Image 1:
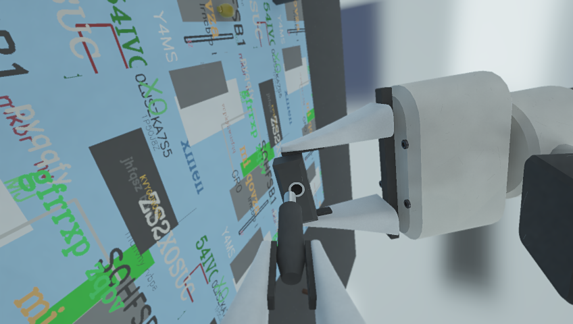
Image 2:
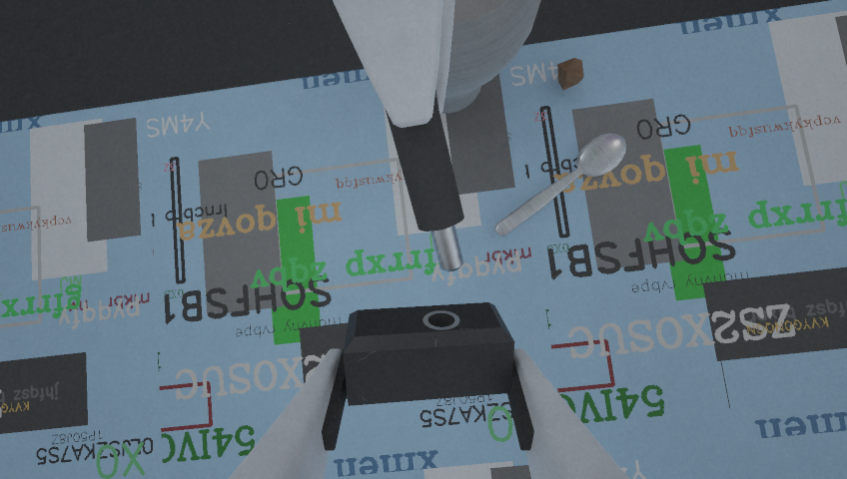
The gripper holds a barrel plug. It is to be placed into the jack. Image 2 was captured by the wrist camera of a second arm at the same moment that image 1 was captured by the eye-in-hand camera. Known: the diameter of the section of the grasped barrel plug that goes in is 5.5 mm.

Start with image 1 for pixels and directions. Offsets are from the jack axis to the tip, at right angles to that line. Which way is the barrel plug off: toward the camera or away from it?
Toward the camera, 2.2 mm.
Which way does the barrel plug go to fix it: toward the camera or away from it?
Away from the camera, 2.2 mm.
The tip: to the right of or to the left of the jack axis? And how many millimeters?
left, 3.3 mm
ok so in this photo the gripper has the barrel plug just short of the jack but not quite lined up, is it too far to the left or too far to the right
too far to the left
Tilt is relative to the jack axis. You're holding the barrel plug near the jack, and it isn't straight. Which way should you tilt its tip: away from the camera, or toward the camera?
away
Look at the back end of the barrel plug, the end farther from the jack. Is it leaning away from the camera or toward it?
Away
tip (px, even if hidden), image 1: (289, 194)
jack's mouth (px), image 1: (296, 189)
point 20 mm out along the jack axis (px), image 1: (297, 206)
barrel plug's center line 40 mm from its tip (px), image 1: (291, 265)
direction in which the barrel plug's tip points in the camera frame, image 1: [0.00, -0.51, 0.86]
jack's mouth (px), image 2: (441, 320)
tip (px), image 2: (452, 267)
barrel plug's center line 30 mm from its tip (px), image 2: (418, 134)
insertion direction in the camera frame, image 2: [0.01, 0.94, 0.33]
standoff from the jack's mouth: 11.6 mm
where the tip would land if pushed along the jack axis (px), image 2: (452, 313)
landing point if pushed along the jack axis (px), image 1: (290, 185)
